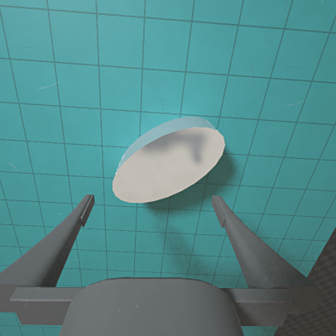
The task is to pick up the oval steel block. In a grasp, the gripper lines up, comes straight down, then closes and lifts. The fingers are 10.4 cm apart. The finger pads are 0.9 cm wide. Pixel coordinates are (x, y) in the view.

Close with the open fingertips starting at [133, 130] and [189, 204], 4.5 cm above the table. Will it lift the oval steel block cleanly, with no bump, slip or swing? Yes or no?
No
